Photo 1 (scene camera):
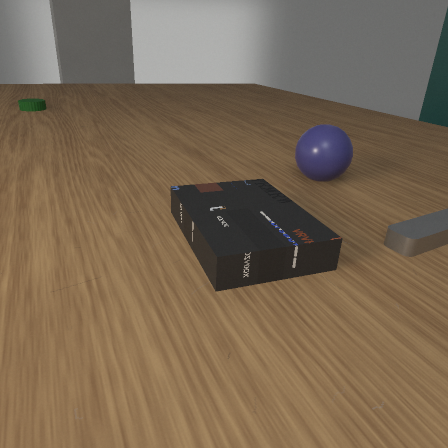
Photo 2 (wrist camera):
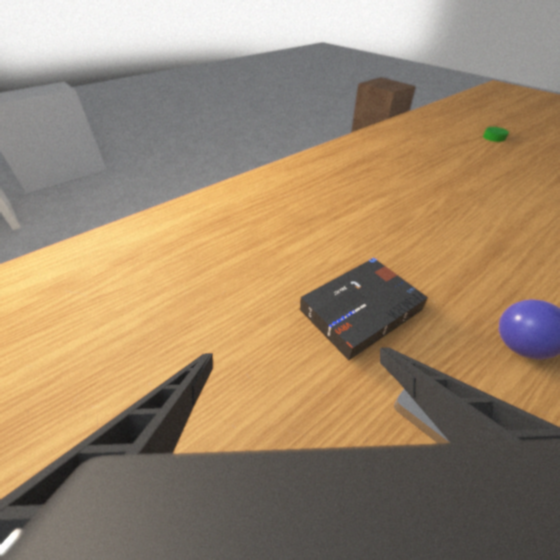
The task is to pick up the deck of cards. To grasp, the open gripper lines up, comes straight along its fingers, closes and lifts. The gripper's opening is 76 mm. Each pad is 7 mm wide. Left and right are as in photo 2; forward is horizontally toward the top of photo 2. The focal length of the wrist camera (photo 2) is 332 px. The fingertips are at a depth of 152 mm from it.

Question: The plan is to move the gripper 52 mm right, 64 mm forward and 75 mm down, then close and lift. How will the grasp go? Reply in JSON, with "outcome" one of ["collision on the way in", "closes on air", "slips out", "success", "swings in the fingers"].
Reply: {"outcome": "slips out"}
